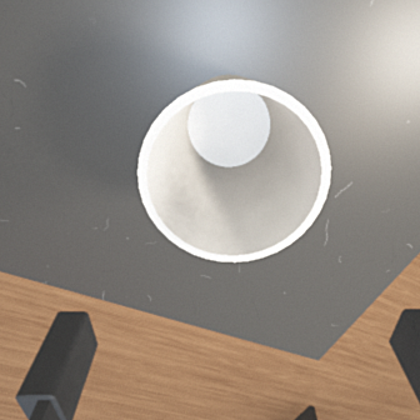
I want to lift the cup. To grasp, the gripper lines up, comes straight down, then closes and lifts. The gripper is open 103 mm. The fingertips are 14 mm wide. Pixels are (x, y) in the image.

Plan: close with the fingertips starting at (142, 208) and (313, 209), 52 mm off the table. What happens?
It slips out as the fingers close.
